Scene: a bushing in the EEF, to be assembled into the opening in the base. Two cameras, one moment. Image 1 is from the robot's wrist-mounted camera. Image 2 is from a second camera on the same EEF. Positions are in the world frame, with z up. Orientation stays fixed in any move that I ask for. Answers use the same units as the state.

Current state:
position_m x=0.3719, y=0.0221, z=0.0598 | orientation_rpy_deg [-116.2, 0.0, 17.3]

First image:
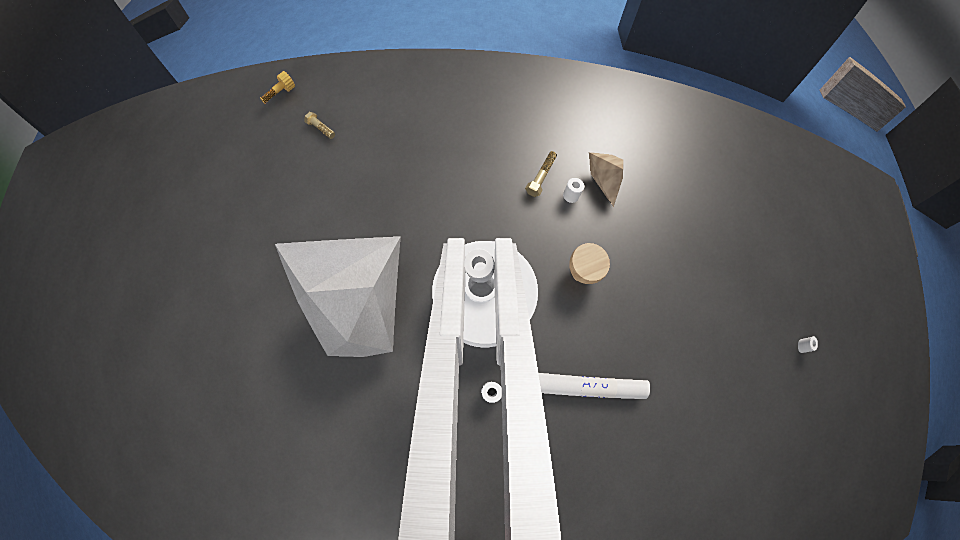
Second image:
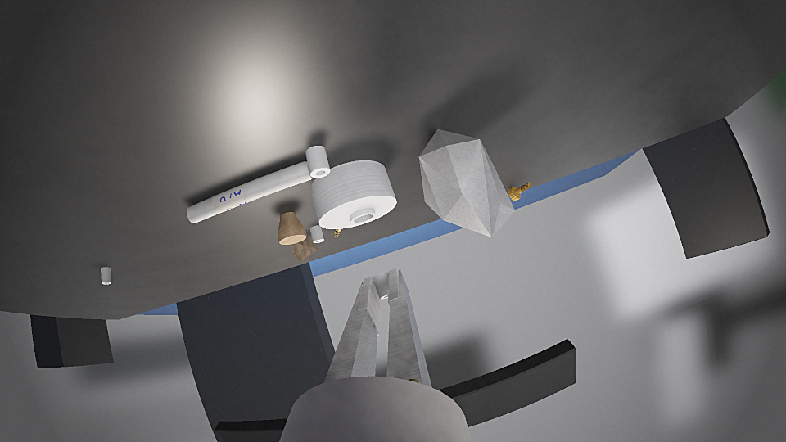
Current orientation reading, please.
[-116.2, 0.0, 17.3]
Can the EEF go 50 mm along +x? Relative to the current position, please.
x=0.0500, y=0.0000, z=0.0000
